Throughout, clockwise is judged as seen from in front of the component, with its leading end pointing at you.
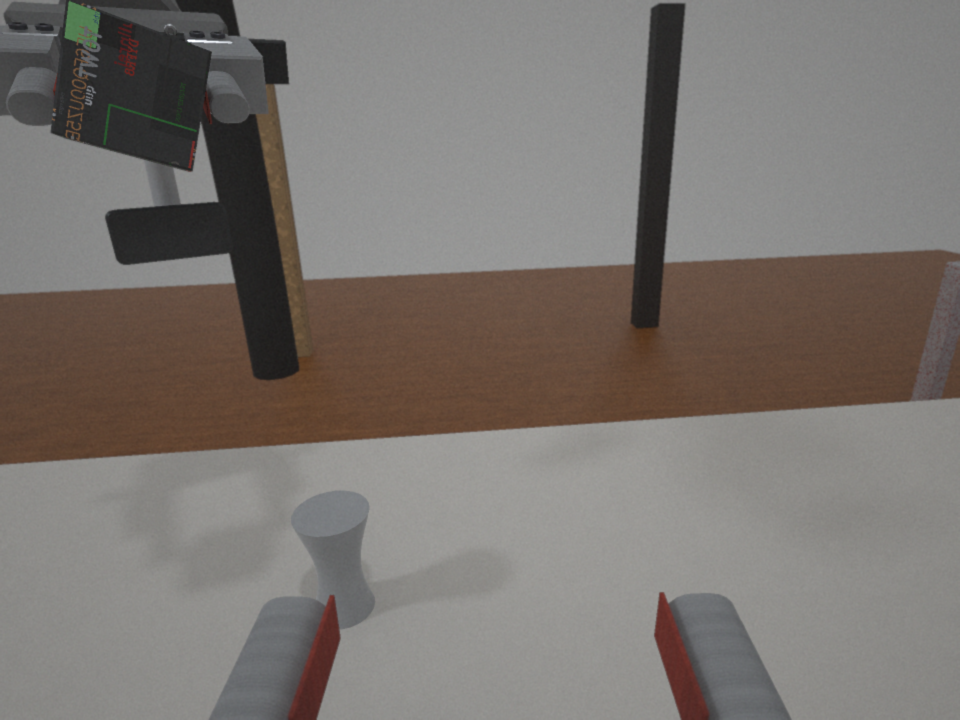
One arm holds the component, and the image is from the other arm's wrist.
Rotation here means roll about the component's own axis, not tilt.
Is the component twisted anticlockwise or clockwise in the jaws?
Clockwise
